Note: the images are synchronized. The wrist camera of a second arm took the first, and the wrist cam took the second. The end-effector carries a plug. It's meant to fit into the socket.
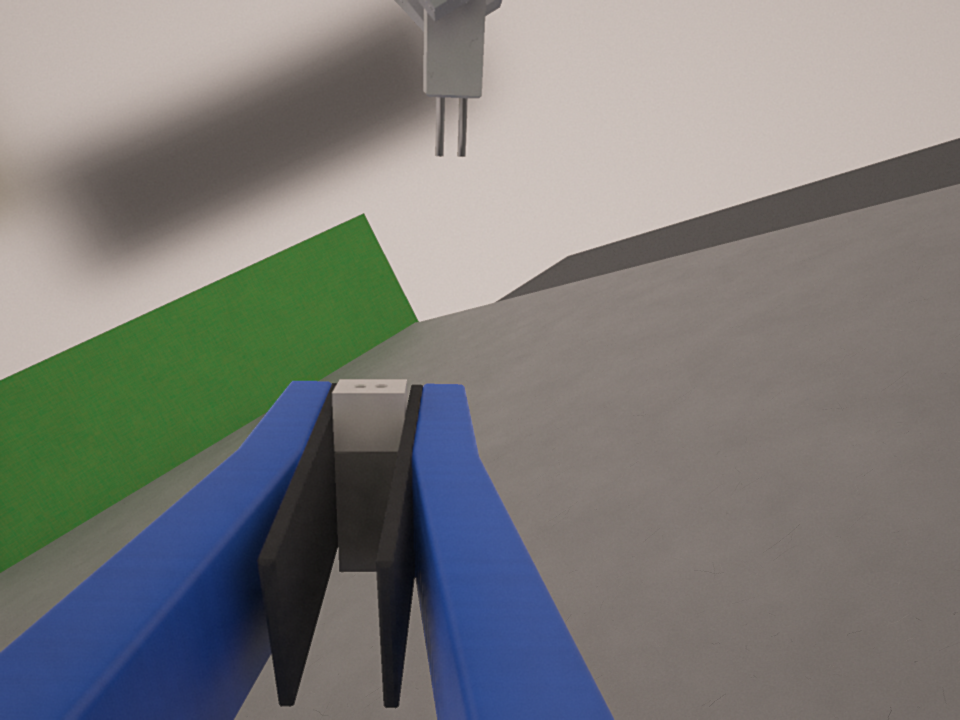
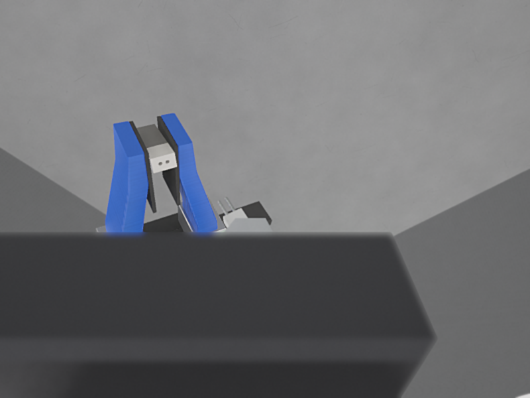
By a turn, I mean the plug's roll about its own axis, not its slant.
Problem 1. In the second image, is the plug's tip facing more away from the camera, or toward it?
away

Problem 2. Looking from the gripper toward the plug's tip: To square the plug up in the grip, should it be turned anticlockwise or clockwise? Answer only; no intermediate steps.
clockwise
